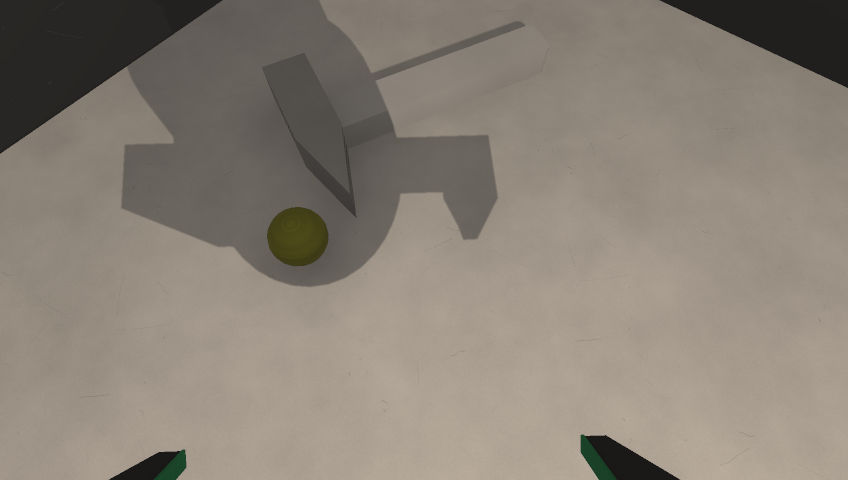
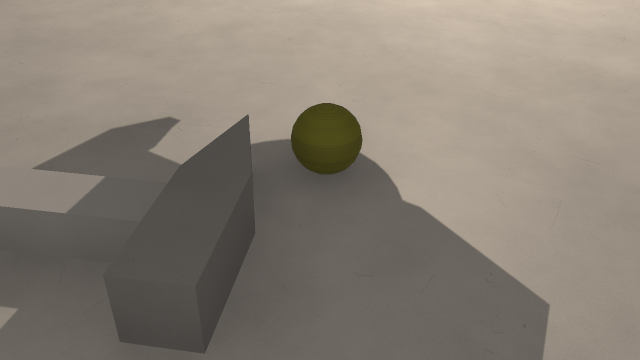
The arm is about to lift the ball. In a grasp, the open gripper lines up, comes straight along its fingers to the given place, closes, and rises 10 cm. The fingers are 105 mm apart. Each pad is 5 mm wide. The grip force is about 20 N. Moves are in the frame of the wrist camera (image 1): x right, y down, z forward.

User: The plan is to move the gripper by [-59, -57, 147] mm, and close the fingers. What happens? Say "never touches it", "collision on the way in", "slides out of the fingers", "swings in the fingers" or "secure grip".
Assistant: secure grip
